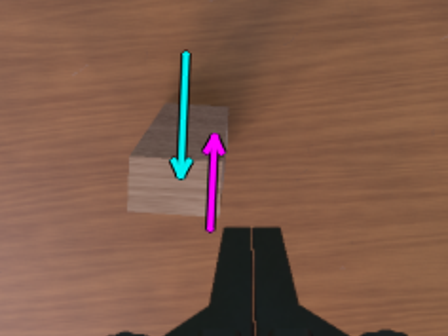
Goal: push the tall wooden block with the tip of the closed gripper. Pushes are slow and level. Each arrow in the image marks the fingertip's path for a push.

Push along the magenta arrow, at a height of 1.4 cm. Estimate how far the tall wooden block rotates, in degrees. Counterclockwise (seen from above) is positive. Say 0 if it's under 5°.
22
